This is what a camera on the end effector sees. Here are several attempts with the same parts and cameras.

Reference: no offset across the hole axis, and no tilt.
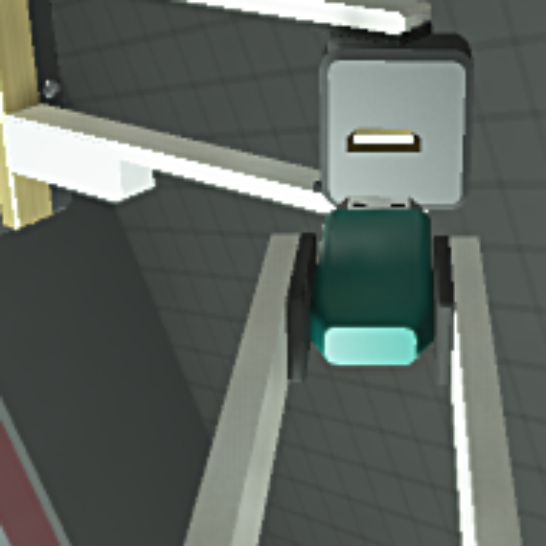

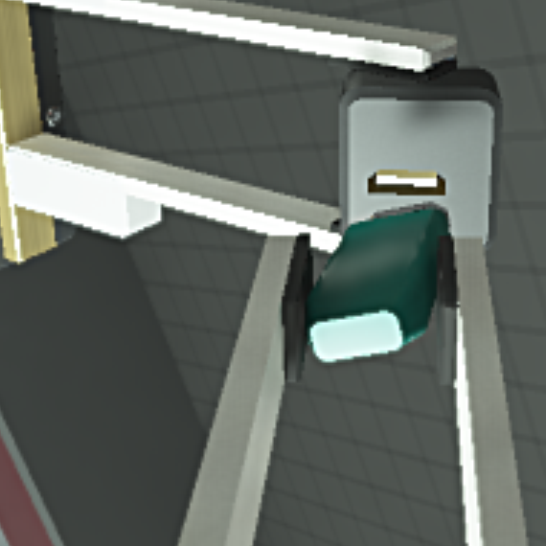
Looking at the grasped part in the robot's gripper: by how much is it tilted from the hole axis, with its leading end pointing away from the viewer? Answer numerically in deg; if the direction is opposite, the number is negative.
4

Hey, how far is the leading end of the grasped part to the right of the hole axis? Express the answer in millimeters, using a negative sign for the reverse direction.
0.1

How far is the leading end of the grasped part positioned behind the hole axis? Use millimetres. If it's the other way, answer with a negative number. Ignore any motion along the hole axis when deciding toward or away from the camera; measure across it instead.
-1.7
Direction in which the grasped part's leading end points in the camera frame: [0.15, -0.35, 0.93]
